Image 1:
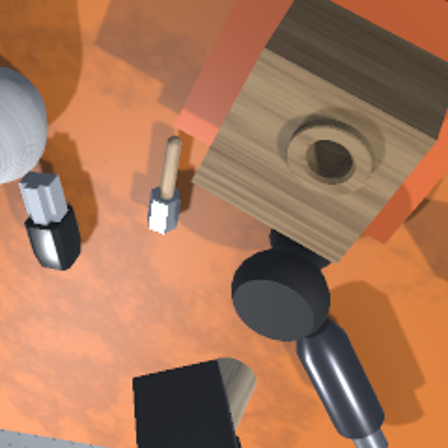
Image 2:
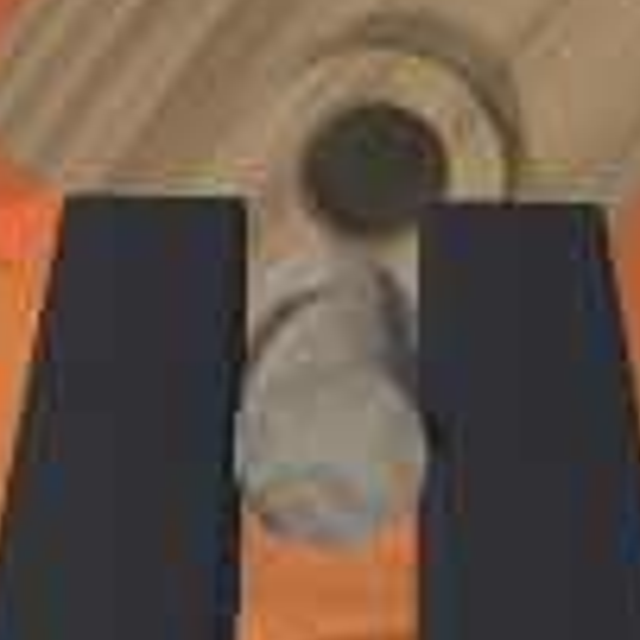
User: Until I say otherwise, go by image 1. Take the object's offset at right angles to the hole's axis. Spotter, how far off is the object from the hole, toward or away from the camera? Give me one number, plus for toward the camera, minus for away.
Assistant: -1 mm
